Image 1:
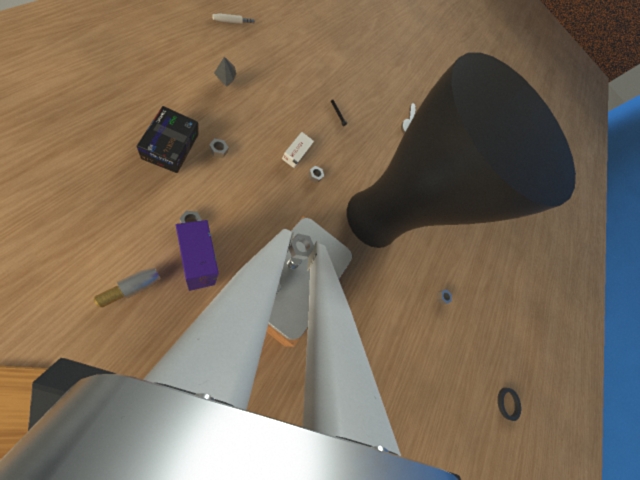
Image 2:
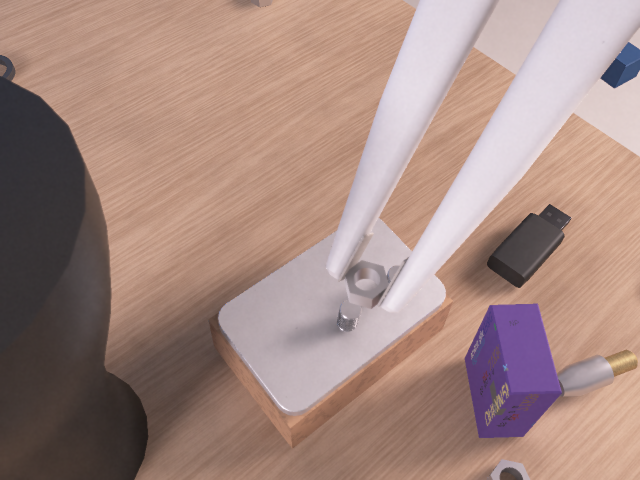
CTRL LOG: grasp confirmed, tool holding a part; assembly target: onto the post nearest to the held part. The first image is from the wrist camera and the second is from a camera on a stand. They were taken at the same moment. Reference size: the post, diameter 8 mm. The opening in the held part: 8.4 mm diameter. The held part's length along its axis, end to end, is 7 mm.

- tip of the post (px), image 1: (296, 259)
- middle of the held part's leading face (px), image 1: (298, 248)
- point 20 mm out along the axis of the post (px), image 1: (304, 249)
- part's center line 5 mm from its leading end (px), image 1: (301, 246)
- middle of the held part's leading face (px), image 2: (366, 289)
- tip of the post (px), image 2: (350, 309)
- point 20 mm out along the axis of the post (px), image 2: (357, 284)
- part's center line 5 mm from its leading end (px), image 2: (366, 282)
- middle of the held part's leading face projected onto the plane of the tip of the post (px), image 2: (359, 312)
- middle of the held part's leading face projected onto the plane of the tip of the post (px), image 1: (291, 257)
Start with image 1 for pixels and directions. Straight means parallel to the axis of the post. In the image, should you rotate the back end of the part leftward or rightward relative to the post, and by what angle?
Leftward, 6°
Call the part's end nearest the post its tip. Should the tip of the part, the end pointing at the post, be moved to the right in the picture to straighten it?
Yes
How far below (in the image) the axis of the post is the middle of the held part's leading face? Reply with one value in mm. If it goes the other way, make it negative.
0
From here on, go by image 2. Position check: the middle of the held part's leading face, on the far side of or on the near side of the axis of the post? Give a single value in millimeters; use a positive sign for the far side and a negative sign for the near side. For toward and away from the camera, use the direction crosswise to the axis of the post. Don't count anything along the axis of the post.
-1
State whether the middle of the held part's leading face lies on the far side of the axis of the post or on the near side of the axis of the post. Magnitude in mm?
1 mm to the near side
